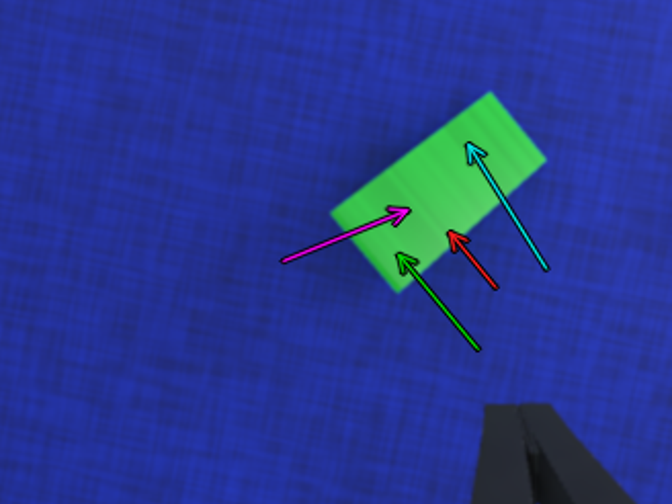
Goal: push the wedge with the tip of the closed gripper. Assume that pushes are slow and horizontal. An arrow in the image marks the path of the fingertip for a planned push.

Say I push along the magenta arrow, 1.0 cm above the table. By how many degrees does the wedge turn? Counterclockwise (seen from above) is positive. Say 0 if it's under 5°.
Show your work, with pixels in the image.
The push goes from (283, 261) to (407, 210).
In the image, it goes mostly right.
The center of mass is at (424, 203).
The push's line passes through the center of mass.
Pushing right, through the center of mass, slides it with almost no turn.
Answer: 0
